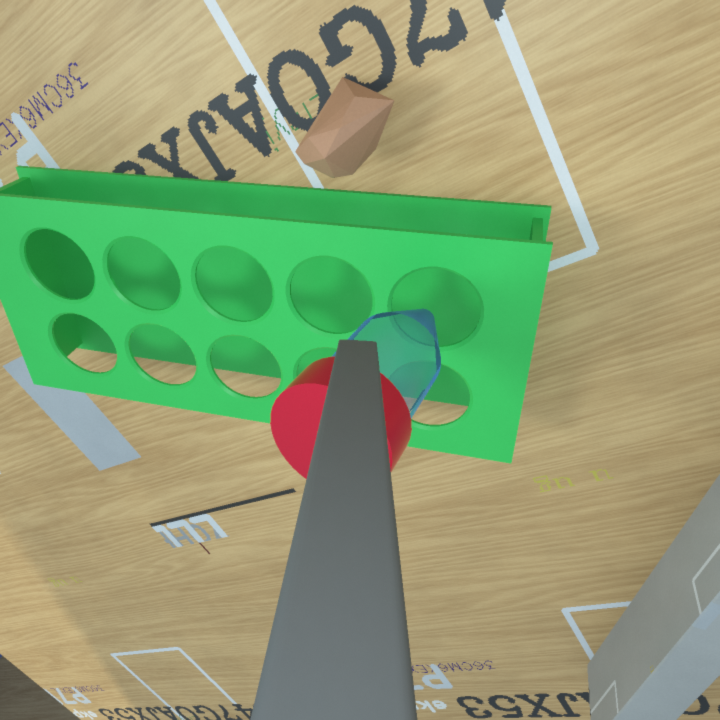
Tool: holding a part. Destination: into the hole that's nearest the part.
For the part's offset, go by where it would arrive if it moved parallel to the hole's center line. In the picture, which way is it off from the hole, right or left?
left
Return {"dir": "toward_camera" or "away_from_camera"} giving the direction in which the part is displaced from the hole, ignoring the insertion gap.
{"dir": "away_from_camera"}
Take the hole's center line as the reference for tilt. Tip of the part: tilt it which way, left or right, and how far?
11° to the left
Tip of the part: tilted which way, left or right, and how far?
11° to the right
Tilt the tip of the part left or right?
Left
